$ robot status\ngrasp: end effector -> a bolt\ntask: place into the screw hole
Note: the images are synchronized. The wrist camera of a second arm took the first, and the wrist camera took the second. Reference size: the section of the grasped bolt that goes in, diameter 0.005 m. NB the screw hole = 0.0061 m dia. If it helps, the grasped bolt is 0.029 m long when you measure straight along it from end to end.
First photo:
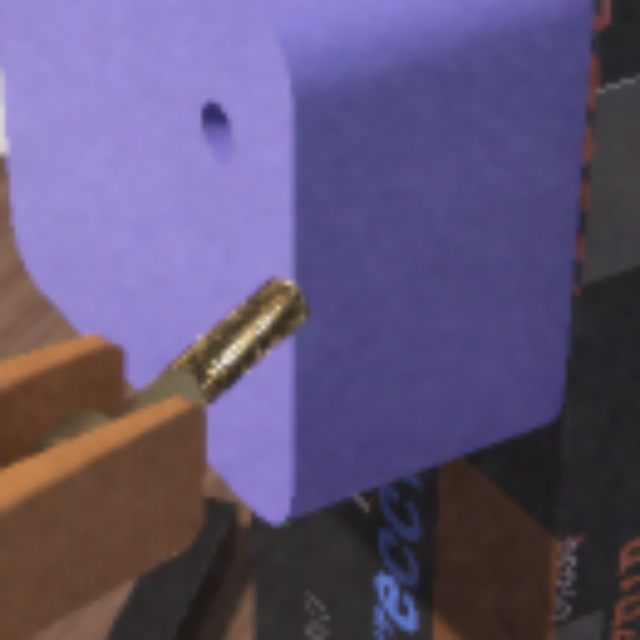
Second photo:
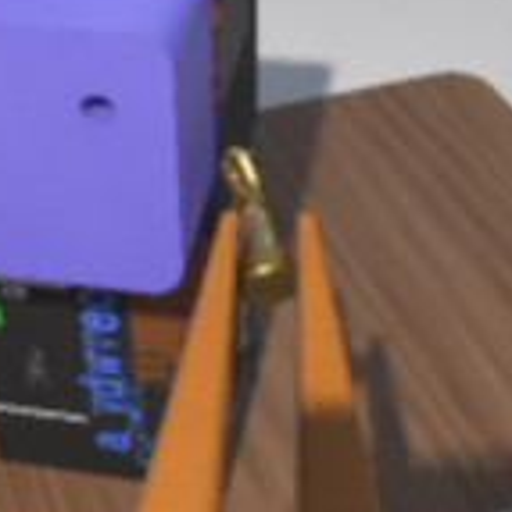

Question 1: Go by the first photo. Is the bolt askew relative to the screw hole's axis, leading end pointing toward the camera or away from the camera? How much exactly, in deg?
Away, 12°

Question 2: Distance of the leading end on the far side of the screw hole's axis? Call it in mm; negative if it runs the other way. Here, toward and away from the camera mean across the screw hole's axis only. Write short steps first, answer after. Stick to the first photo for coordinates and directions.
The first photo: leading end at x=288, y=299, screw hole at x=217, y=132
The second photo: leading end at x=237, y=159, screw hole at x=97, y=110
Let g be the gap along the axis, d the offset away from the first photo's camera, and s the offset downward in the first photo
s ≈ 16.4 mm
In the first photo it looks -1.8 mm out along the axis: 0.9 g + 0.43 d - 0.02 s = -1.8
In the second photo it looks 23.9 mm across the axis (right is positive): -0.49 d + 0.87 s = 23.9
Solving: g = 7.8 mm, d = -19.7 mm
Final answer: -19.7

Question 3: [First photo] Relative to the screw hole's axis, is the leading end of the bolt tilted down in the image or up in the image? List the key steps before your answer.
Leading end at x=288, y=299
10 mm back along its center line: x=215, y=362
If it were straight, that would be at x=188, y=333
The difference has a component of 35.5 px down in the image
At about 11.74 px/mm, that's 35.5 / 11.74 = 3.0 mm
Its rear end leans asin(3.0 / 10) = 17° that way, so its leading end points up in the image
Final answer: Up
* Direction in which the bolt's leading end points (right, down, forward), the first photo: [0.67, -0.56, 0.49]
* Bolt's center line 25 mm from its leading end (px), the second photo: x=265, y=271
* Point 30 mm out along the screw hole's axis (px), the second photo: x=46, y=216
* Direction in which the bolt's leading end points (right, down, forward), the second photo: [-0.14, -0.75, 0.65]
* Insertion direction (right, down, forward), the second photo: [0.21, -0.66, 0.73]
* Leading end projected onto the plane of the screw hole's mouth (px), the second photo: x=244, y=132
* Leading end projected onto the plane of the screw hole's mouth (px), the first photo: x=363, y=273
